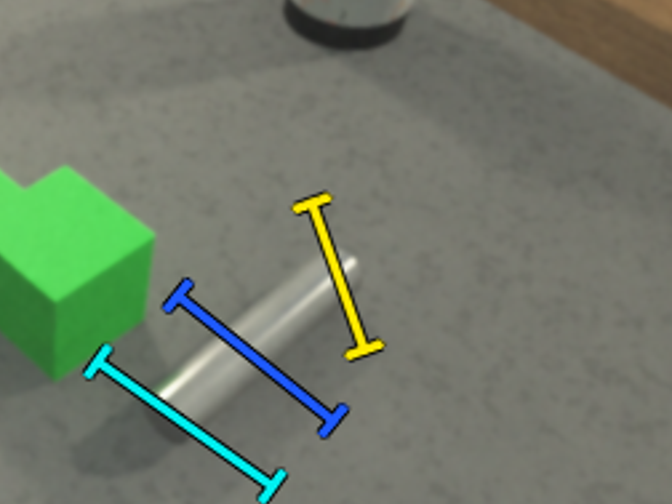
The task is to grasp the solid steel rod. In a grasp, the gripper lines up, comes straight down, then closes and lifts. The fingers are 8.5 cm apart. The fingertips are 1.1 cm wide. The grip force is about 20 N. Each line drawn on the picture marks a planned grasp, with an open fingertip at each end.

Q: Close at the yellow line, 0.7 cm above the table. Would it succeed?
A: No.
